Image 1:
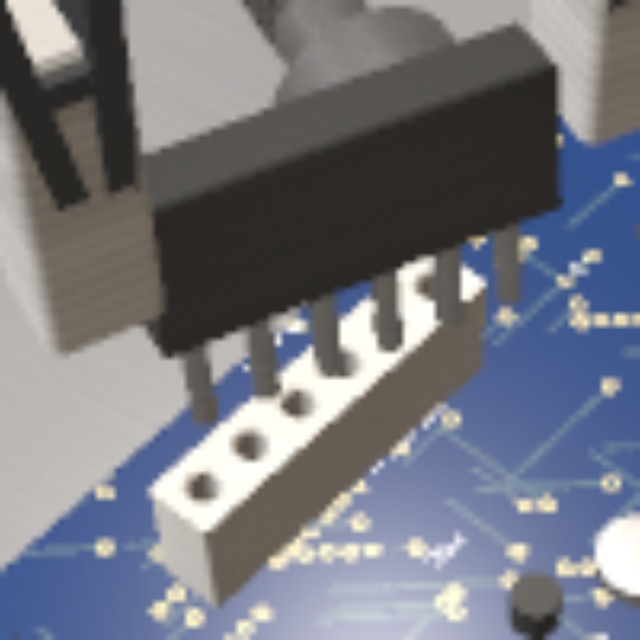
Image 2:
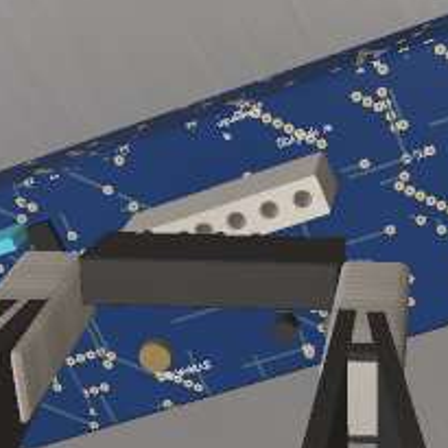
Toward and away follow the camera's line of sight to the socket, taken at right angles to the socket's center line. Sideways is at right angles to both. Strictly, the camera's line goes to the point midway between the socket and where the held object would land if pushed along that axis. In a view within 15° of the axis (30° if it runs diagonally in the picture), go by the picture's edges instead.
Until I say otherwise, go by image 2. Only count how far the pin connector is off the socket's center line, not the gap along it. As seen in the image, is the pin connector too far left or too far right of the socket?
Too far right
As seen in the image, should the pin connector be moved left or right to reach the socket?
Left
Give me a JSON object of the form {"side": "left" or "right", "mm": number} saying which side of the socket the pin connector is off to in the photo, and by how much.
{"side": "right", "mm": 2.9}
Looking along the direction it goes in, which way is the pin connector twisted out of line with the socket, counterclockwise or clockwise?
It's twisted 21° clockwise out of line.
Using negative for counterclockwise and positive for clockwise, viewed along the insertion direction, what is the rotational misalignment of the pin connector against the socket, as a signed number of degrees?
+21°
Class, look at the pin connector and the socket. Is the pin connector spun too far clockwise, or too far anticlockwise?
clockwise
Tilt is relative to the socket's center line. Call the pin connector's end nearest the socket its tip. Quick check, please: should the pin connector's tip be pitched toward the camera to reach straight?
Yes
